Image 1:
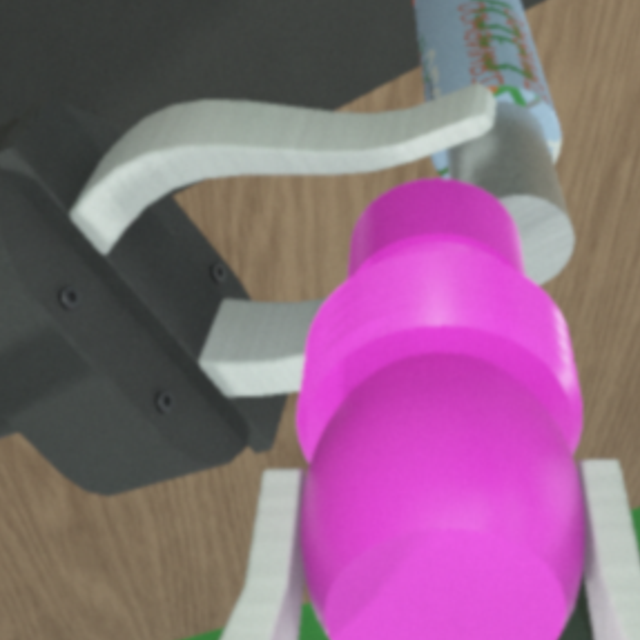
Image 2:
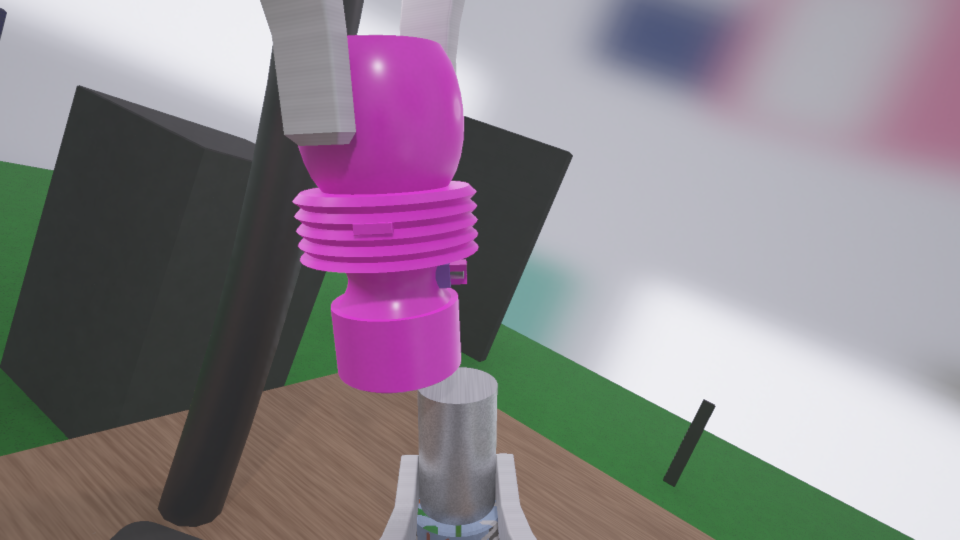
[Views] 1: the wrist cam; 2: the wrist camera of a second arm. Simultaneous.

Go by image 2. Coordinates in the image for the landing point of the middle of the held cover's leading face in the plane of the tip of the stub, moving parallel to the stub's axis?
[401, 403]
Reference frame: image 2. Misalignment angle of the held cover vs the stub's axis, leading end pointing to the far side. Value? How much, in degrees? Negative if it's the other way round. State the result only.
1
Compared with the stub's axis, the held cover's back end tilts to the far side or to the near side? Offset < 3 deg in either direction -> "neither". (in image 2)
neither
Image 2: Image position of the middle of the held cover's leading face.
[400, 363]
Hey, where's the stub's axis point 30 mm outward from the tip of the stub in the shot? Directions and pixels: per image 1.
[540, 360]
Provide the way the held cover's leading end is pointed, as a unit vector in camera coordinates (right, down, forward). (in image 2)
[0.04, 0.97, 0.25]
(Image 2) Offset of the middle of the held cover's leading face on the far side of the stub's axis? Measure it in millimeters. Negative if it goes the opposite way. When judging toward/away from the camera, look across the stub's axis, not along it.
-9
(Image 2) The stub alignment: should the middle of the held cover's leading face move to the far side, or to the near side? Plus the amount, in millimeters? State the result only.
Far side, 9 mm
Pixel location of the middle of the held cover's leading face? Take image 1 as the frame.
[435, 250]
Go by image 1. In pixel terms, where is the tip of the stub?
[516, 244]
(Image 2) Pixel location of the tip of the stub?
[457, 384]
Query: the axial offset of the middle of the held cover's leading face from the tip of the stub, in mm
10 mm
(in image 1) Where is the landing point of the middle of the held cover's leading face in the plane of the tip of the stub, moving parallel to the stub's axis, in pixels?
[432, 214]
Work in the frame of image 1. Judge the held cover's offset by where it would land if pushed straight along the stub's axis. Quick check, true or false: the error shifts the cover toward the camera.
True
